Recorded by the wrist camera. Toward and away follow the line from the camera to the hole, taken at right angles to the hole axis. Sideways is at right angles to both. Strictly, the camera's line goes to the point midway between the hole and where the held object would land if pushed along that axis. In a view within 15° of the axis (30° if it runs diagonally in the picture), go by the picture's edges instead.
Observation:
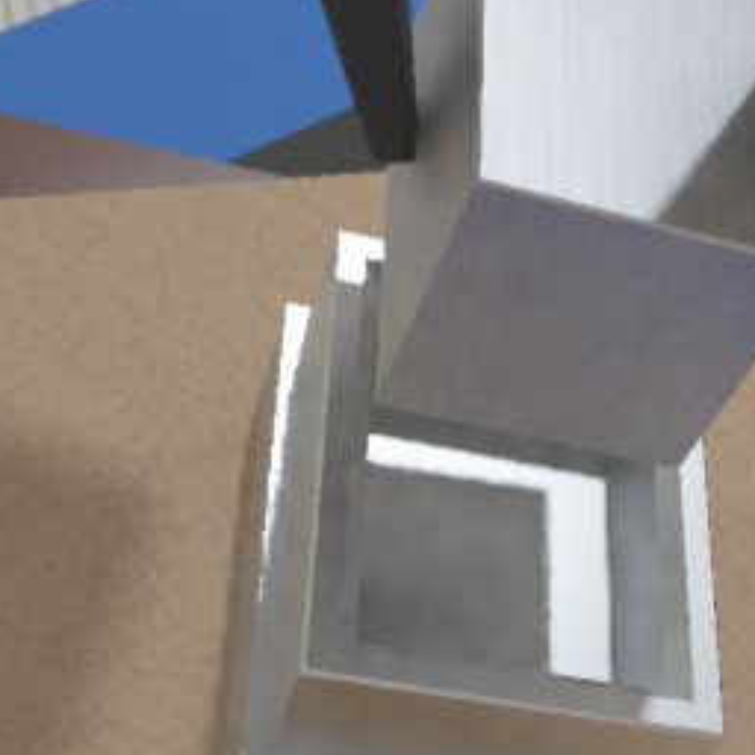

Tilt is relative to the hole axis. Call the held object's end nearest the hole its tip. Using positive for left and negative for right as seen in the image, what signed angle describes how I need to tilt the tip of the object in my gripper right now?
-2°
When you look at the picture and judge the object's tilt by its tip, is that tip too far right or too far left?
The tip is too far left.
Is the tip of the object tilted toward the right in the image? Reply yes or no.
no
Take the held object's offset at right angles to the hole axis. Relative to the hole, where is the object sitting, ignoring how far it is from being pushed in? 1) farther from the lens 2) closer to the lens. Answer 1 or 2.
1
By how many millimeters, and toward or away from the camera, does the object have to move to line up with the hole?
8.8 mm toward the camera.
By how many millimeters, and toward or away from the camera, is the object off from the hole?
8.8 mm away from the camera.
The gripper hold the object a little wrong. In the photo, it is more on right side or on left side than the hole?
Left side
